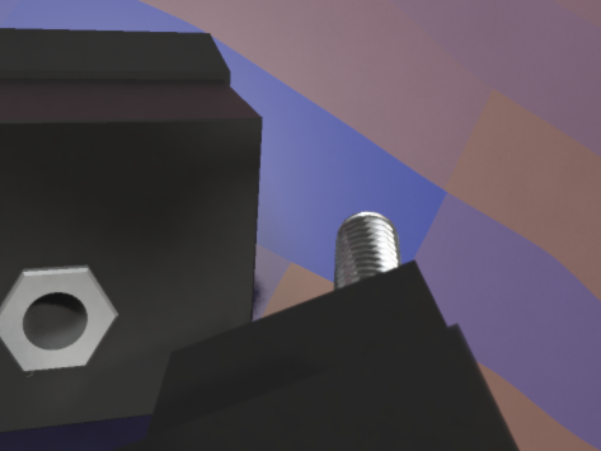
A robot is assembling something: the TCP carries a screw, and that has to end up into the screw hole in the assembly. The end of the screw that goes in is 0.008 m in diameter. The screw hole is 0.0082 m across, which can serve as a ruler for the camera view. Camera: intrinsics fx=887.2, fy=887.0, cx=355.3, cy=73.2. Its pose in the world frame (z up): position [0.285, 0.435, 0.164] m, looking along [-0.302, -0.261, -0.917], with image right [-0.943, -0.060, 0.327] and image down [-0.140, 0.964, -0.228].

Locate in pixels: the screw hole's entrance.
(55, 321)

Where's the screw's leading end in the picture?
(367, 237)

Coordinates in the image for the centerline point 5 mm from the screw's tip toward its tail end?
(367, 259)

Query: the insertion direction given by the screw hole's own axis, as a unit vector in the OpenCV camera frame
[-0.33, -0.18, 0.93]

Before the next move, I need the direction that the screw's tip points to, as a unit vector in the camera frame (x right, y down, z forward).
[0.00, -0.35, 0.94]

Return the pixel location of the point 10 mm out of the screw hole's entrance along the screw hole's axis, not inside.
(56, 356)

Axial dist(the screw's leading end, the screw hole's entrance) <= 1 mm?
No

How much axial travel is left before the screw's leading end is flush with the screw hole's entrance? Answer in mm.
17.6 mm

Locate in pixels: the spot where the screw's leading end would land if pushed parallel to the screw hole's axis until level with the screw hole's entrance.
(325, 195)

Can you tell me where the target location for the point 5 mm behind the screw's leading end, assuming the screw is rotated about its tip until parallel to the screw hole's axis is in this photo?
(381, 252)

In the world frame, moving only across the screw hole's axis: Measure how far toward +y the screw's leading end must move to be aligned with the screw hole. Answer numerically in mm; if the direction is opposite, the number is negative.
19.5

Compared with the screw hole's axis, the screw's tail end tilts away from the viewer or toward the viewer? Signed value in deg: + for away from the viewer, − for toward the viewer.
3

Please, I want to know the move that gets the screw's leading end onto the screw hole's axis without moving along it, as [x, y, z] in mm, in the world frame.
[34.3, 19.5, -6.3]

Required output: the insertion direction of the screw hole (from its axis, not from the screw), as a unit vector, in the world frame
[0.05, -0.39, -0.92]
